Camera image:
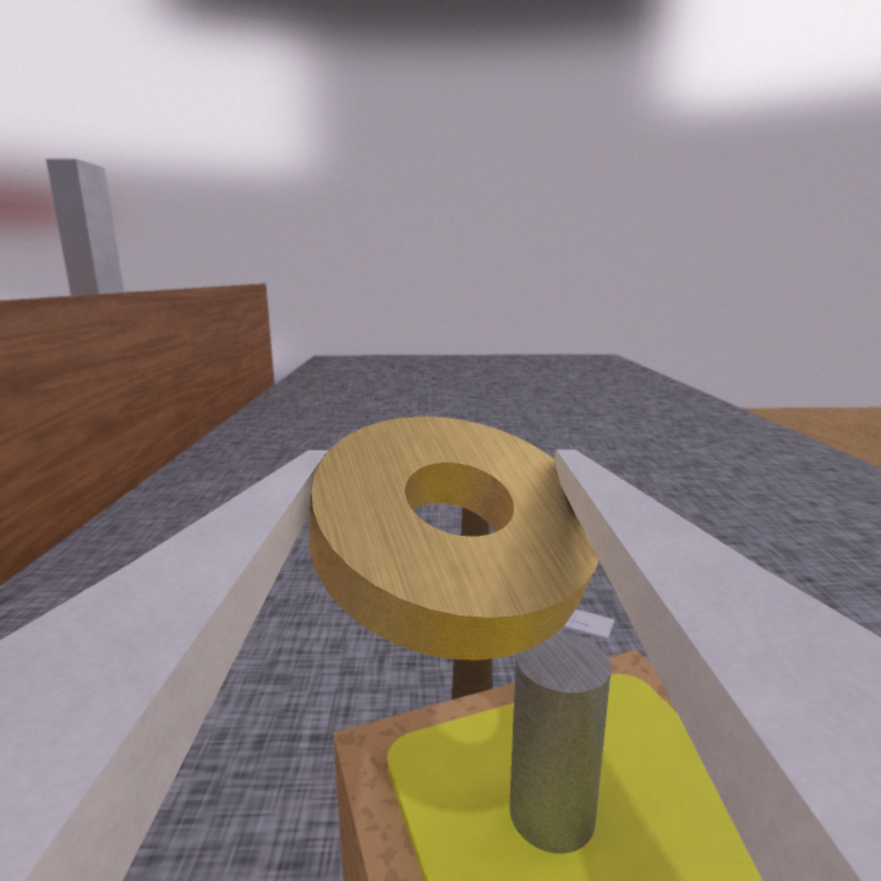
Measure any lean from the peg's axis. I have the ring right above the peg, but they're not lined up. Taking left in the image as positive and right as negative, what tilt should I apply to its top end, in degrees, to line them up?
13°
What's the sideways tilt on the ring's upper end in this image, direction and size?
Right, 13°
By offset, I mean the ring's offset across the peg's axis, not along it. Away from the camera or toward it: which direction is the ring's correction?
Away from the camera.
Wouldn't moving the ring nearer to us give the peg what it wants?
No
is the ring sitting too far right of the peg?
no
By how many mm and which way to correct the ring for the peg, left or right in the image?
23.1 mm right
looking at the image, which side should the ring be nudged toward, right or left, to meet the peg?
right
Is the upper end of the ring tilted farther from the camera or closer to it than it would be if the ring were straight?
closer
